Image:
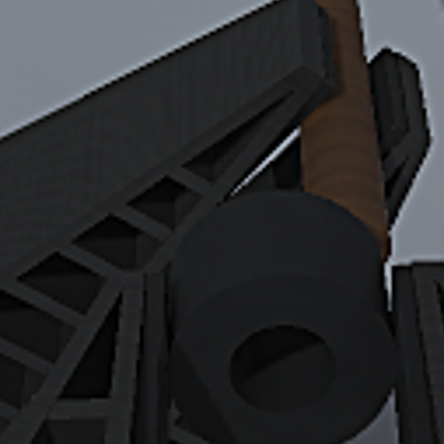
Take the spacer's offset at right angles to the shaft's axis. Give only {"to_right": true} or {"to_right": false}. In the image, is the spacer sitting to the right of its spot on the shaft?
{"to_right": false}
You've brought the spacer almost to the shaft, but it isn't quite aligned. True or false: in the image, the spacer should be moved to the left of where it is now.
False
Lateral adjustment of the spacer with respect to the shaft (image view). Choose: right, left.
Right
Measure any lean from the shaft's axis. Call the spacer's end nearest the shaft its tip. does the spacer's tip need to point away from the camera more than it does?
no
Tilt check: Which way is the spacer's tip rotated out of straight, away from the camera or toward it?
The tip is rotated 7° away from the camera.
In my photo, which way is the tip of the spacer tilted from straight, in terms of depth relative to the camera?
Away from the camera
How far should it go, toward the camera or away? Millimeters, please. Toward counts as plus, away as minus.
-0.7 mm
